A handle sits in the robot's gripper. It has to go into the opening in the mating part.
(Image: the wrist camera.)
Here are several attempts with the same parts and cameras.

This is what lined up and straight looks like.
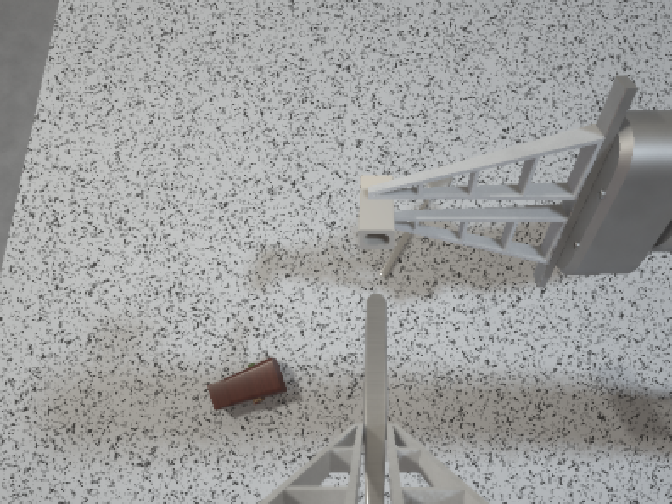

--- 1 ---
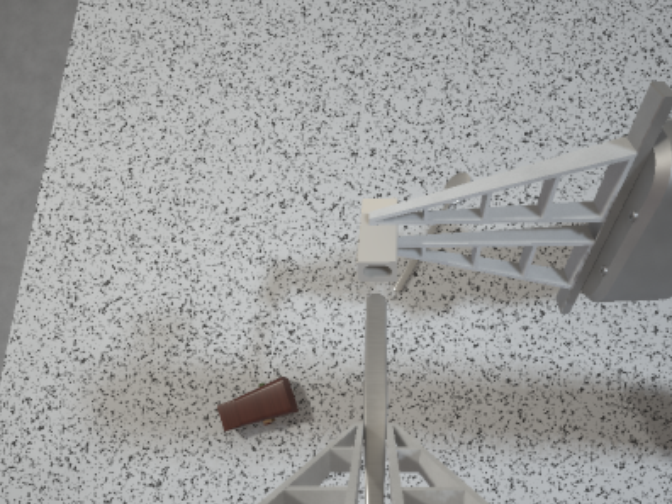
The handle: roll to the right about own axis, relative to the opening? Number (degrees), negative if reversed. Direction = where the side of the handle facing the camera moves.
6

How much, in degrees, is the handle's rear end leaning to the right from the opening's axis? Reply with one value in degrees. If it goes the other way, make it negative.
2

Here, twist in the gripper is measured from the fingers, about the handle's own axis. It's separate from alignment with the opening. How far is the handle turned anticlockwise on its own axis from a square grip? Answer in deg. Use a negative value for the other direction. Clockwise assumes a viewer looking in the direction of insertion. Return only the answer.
-4

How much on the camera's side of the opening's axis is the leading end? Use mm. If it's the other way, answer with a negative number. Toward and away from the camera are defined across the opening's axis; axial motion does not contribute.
-4.9

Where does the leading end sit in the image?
(376, 295)

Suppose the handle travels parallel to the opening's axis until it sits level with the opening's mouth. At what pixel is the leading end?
(377, 279)

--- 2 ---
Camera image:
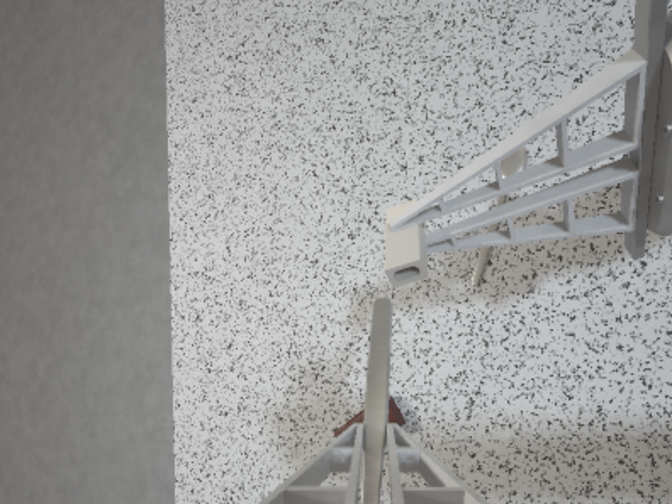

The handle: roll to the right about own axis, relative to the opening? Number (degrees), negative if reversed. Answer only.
18

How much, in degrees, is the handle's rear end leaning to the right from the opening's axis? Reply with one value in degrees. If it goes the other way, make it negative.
-2

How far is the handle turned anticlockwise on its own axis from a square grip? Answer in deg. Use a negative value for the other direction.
6

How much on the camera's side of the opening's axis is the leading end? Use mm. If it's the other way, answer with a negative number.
-2.4

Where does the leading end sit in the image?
(382, 299)

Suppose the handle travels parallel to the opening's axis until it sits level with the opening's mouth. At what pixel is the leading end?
(383, 277)

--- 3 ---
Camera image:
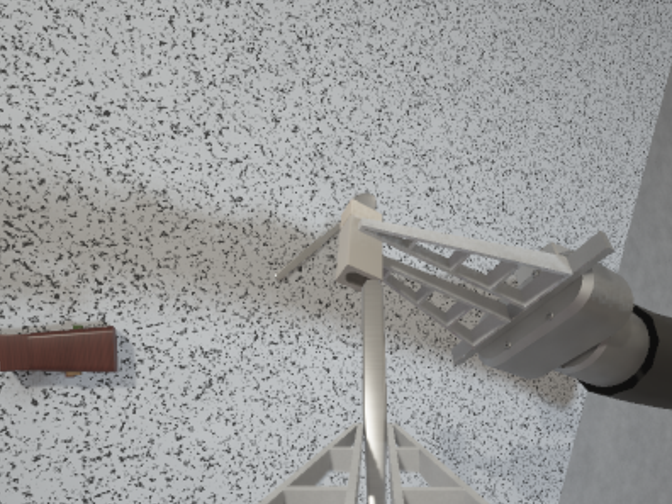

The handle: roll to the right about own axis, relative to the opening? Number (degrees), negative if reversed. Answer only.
-30

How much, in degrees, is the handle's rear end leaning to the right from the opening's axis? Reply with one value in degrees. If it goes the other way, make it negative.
2

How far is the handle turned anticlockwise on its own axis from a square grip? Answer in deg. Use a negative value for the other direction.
0

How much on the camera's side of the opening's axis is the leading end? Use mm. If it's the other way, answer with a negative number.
5.4

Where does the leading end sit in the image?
(372, 281)

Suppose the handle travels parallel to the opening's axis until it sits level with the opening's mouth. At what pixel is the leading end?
(372, 272)

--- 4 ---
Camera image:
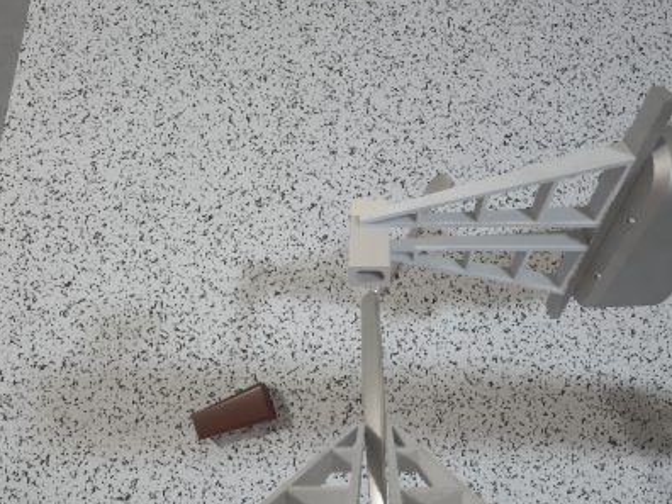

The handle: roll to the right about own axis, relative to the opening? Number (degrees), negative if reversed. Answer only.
-28

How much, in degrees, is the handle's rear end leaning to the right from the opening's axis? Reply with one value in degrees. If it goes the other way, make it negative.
2

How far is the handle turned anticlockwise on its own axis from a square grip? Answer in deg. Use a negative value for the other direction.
28

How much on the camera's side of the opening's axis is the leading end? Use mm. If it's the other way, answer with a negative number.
-10.1

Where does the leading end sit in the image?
(369, 294)

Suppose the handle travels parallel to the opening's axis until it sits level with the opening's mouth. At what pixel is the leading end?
(369, 292)

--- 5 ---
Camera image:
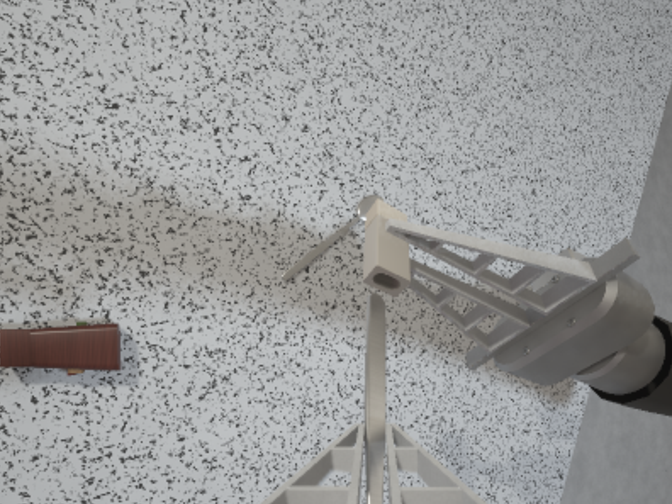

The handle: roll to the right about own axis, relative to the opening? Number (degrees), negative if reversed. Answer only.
-1

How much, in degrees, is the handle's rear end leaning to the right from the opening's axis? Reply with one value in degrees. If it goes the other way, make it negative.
0

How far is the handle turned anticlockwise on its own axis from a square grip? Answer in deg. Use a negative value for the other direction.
-31

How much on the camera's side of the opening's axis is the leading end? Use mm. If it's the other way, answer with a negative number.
-7.6

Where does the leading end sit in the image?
(376, 295)

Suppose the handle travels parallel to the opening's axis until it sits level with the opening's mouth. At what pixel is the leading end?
(376, 293)

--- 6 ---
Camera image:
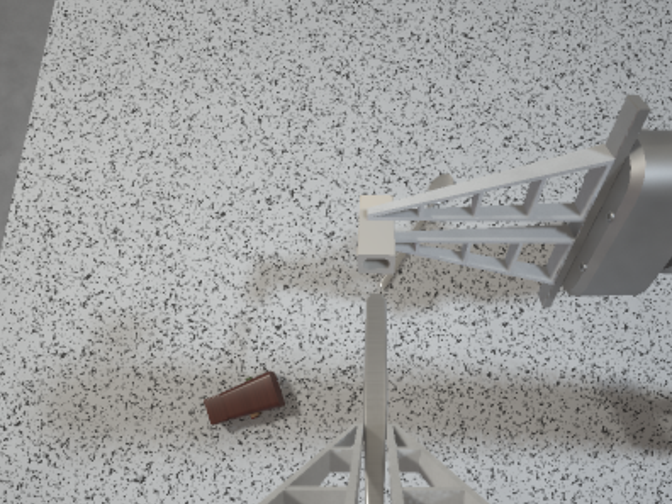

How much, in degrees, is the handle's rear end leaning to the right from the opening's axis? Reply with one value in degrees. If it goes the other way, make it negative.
0

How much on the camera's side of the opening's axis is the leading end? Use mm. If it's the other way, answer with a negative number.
1.2

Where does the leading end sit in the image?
(376, 295)

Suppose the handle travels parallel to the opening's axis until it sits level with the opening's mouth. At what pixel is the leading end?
(376, 262)

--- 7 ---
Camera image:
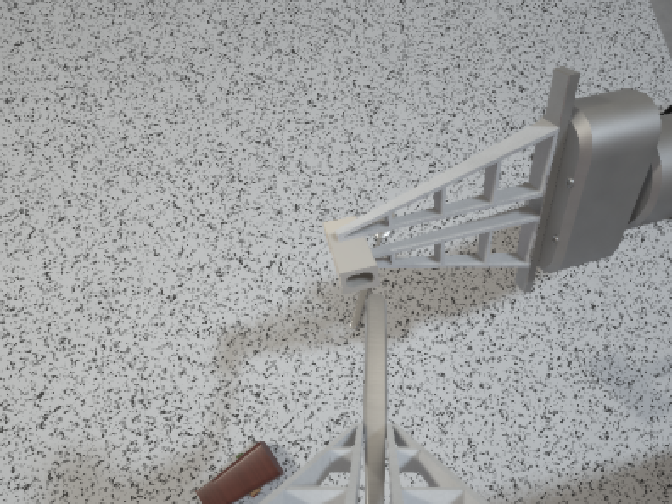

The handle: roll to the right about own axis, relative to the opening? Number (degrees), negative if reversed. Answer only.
13

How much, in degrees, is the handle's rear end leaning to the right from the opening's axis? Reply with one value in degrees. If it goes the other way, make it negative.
-16

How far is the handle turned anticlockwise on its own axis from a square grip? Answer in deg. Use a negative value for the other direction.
-8

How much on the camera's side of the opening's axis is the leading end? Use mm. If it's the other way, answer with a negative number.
-2.8

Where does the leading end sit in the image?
(376, 295)

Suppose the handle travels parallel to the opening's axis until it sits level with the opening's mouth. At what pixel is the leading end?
(370, 280)
